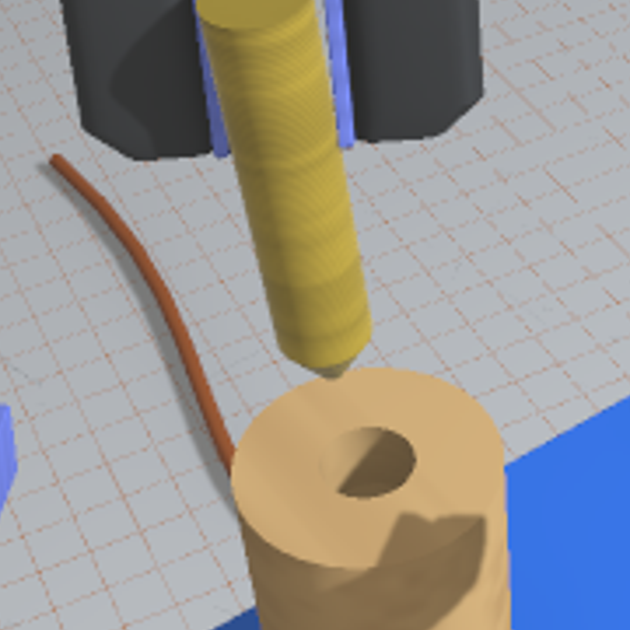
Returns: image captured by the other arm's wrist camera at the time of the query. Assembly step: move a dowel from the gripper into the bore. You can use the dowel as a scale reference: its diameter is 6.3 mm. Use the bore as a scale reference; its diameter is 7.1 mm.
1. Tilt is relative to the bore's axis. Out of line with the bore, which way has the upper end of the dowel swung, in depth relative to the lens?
Toward the lens
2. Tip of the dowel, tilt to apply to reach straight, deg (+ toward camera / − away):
2°
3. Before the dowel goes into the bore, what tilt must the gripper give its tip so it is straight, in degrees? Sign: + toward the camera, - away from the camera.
+2°
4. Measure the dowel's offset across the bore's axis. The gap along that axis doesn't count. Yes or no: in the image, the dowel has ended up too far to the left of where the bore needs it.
Yes
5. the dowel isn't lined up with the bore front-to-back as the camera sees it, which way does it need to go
back, away from the camera
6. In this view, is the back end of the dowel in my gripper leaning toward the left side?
Yes
